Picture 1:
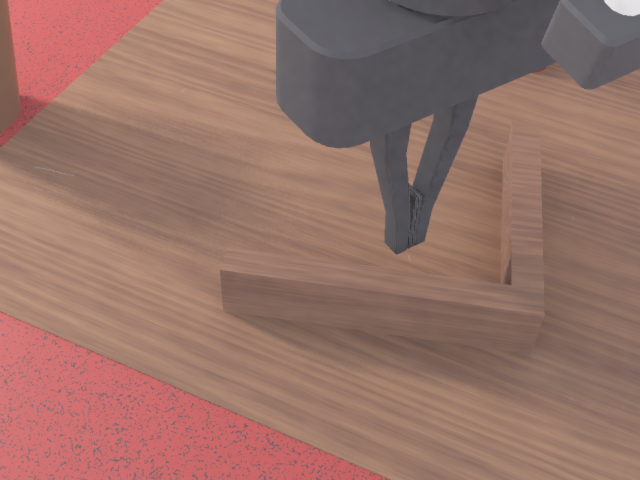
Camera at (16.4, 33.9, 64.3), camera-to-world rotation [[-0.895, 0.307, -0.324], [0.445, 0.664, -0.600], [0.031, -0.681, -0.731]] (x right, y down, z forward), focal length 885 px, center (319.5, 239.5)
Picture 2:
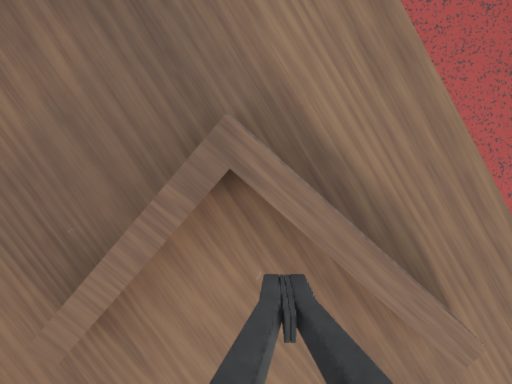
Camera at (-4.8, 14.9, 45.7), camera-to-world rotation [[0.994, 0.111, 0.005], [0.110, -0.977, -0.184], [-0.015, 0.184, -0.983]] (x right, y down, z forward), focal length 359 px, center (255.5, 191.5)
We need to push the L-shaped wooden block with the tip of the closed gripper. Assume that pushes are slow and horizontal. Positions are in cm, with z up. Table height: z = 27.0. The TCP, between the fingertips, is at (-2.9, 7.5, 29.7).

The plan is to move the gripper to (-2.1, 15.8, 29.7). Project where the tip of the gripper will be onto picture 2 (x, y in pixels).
(327, 111)

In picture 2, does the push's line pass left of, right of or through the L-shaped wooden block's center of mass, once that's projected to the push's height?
Right of it

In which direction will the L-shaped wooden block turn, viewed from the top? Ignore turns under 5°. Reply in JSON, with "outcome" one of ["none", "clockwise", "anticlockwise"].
{"outcome": "anticlockwise"}

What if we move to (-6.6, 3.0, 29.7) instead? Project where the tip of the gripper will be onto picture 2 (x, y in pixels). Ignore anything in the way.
(200, 361)

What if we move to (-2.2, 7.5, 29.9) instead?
(299, 288)

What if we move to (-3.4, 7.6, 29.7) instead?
(274, 283)
